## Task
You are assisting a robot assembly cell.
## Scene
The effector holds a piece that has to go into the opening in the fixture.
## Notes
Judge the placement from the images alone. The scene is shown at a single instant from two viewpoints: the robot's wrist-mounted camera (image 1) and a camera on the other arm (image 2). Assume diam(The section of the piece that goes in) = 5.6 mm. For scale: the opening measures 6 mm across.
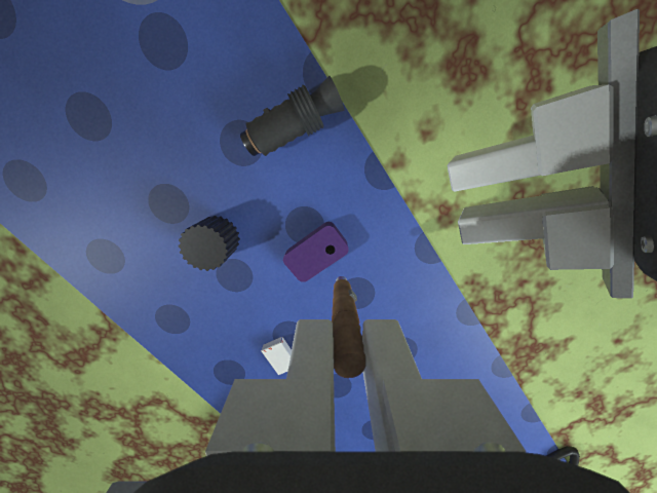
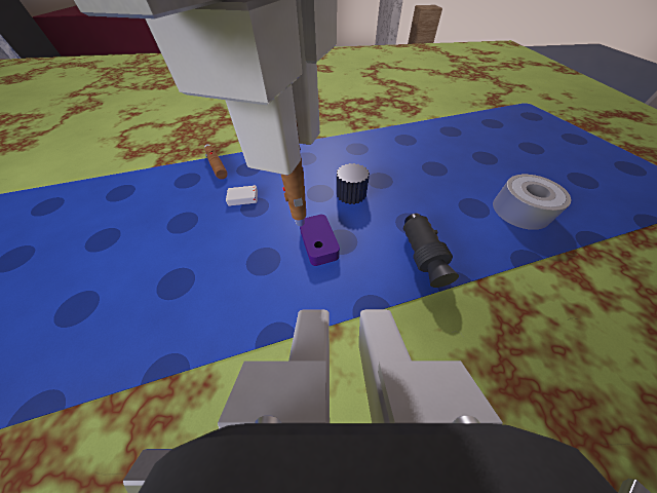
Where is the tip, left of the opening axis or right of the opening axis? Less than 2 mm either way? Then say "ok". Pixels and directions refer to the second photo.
left
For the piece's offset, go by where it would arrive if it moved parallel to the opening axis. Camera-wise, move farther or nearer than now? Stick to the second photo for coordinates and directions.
Farther
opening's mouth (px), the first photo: [330, 249]
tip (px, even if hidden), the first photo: [341, 280]
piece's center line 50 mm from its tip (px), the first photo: [347, 346]
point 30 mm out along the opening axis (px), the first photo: [330, 270]
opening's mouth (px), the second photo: [318, 244]
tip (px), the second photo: [300, 223]
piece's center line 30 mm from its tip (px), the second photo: [293, 181]
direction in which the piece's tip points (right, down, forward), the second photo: [0.02, 0.61, 0.79]
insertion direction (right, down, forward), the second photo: [0.02, 0.61, 0.80]
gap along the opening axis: 24.7 mm
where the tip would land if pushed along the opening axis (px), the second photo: [304, 248]
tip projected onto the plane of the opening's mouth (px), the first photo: [339, 262]
